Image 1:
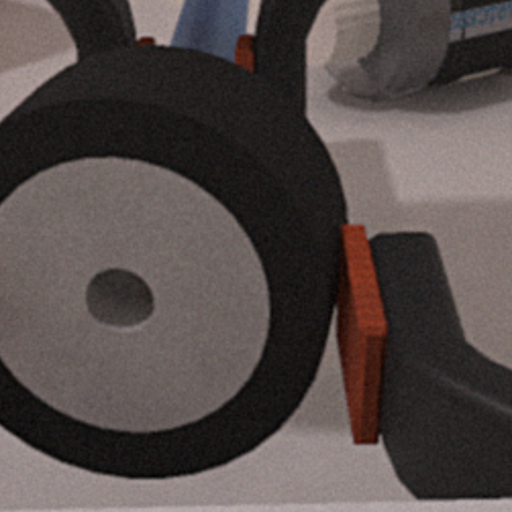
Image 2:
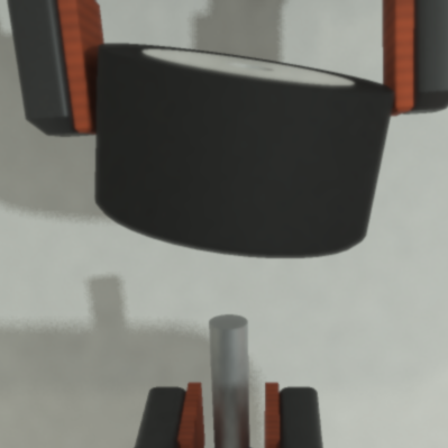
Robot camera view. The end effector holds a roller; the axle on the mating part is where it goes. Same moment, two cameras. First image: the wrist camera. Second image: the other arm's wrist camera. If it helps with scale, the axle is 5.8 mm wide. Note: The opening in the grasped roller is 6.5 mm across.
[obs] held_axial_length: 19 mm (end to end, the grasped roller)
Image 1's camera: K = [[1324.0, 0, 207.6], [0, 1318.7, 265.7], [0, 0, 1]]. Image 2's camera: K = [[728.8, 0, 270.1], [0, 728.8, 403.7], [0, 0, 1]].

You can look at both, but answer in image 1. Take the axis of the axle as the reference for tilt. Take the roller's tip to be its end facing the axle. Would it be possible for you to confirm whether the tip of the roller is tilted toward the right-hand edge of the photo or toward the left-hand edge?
It is tilted toward the right-hand edge.
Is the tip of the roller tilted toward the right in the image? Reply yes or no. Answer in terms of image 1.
yes
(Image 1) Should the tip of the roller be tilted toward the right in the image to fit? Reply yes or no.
no
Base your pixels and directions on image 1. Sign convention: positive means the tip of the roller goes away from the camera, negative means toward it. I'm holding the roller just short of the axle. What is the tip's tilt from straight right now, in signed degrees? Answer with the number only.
-2
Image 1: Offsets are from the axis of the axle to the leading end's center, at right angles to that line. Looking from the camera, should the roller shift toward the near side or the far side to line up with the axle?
Near side
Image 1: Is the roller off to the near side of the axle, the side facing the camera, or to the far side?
far
